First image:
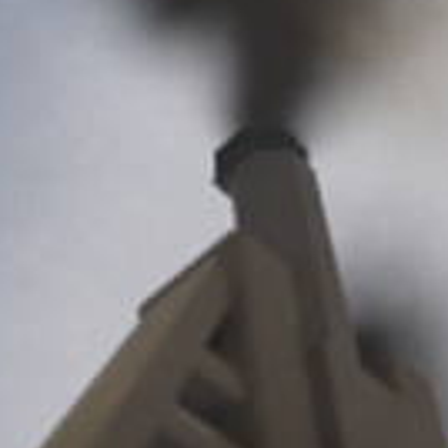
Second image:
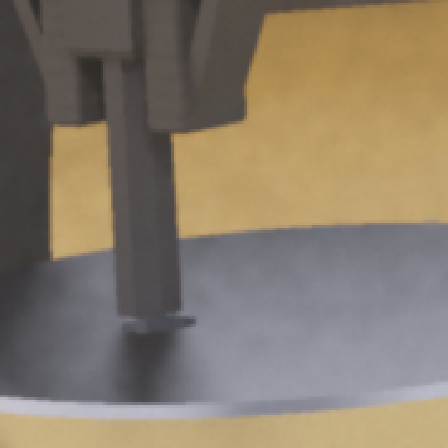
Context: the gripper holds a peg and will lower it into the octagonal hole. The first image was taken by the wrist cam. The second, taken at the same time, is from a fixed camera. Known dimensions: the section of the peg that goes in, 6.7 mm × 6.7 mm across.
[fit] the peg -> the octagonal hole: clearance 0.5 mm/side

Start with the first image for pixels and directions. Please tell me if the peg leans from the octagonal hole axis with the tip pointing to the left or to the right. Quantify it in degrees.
0.0°
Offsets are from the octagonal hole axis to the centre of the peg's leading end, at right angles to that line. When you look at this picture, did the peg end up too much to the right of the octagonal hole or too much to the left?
right
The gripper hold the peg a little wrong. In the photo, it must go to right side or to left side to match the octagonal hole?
Left side
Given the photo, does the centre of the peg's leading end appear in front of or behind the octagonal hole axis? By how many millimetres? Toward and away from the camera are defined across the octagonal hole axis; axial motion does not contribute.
Behind, 1 mm
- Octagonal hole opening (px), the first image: (261, 167)
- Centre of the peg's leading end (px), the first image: (272, 185)
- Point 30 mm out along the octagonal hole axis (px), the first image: (305, 427)
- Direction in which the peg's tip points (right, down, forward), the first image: [0.02, -0.60, 0.80]
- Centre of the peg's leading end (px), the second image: (150, 311)
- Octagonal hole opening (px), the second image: (159, 324)
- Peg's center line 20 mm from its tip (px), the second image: (138, 115)
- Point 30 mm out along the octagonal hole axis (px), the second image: (141, 30)
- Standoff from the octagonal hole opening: 1 mm
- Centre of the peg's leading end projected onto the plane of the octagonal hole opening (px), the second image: (151, 322)
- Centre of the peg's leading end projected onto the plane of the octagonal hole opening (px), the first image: (271, 177)
